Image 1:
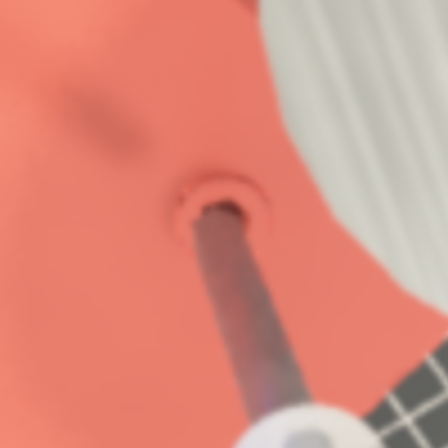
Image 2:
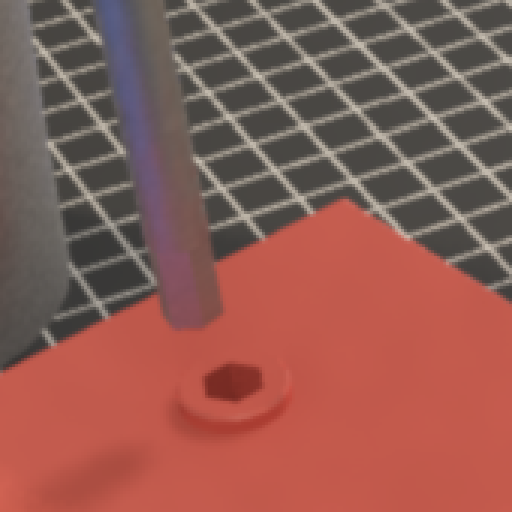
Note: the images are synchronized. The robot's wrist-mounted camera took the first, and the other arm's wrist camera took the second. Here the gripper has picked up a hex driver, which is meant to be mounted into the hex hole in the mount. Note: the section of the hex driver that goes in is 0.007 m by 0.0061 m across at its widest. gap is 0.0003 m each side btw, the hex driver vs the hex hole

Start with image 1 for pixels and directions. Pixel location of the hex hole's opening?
[224, 223]
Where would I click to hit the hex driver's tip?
[215, 231]
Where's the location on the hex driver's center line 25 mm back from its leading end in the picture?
[240, 298]
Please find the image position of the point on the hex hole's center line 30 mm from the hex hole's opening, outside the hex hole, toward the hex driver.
[235, 313]
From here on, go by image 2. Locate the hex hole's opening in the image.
[232, 382]
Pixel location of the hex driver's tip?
[193, 317]
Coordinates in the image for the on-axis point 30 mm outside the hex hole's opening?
[195, 152]
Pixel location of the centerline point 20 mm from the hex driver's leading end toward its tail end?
[159, 153]
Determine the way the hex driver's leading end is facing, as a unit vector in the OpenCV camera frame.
[0.11, 0.77, 0.63]
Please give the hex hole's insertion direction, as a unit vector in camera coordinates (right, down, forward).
[0.07, 0.72, 0.69]
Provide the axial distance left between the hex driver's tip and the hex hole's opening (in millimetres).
10.0
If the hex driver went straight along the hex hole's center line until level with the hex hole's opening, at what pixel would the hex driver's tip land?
[206, 390]
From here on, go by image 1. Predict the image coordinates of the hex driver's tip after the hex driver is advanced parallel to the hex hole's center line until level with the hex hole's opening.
[212, 204]
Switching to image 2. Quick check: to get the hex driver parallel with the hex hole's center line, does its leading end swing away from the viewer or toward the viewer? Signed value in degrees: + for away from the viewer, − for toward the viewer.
5
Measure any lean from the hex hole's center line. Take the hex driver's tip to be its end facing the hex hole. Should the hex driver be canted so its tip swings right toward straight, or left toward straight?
Left
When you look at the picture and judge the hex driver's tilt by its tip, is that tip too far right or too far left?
The tip is too far right.
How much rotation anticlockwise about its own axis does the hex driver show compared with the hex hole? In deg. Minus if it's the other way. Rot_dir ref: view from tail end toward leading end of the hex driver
15
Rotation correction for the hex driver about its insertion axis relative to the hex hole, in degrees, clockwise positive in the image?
+15
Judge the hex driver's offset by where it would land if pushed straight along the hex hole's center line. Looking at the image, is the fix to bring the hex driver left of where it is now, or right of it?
The fix is to bring it right.
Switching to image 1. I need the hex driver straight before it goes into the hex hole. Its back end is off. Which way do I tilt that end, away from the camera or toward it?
Away from the camera.
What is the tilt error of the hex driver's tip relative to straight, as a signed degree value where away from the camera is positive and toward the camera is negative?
+3°
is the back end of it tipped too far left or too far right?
right
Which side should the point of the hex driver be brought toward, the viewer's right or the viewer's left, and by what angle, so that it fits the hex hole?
The viewer's right, 4°
